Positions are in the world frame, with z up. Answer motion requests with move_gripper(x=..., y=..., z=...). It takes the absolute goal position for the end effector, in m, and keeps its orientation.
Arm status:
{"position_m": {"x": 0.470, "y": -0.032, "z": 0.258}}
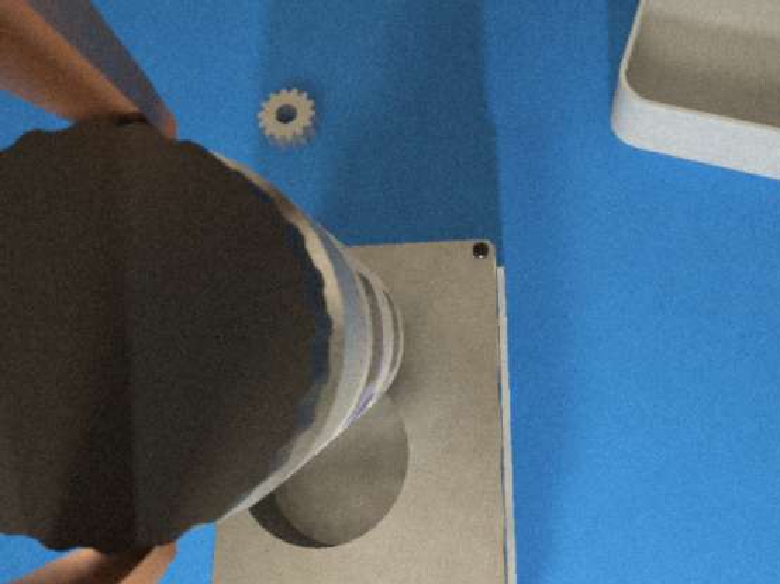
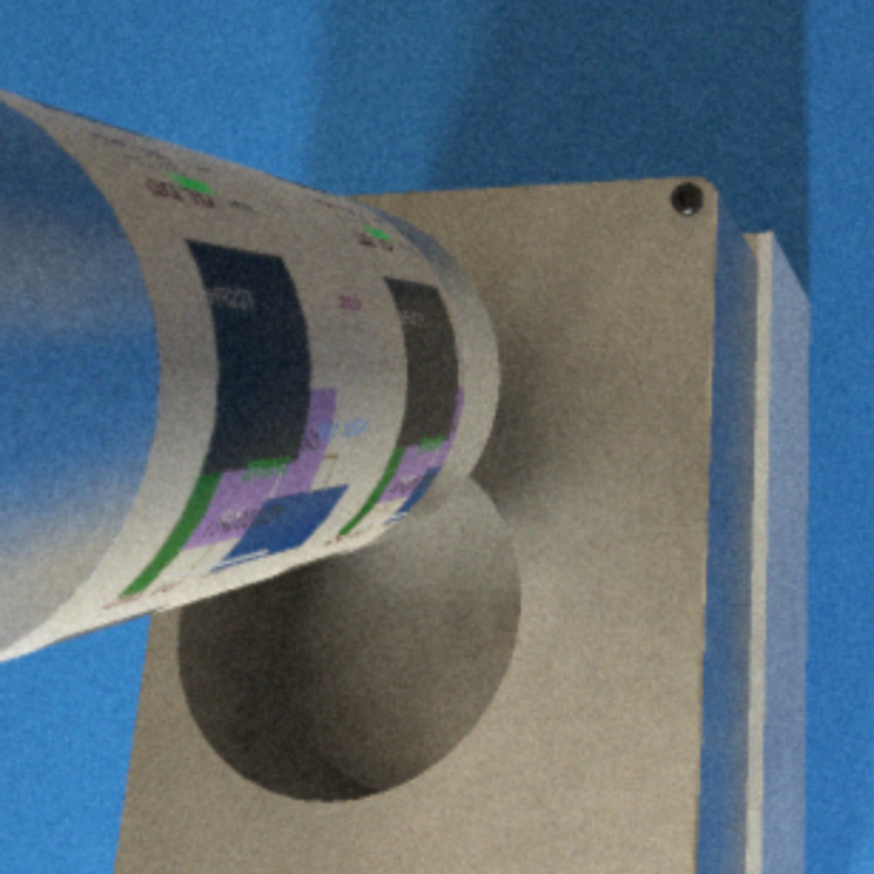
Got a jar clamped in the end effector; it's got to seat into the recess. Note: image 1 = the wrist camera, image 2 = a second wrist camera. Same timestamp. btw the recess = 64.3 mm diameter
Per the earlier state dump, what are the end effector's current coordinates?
{"x": 0.470, "y": -0.032, "z": 0.258}

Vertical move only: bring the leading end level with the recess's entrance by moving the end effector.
move_gripper(x=0.470, y=-0.032, z=0.237)
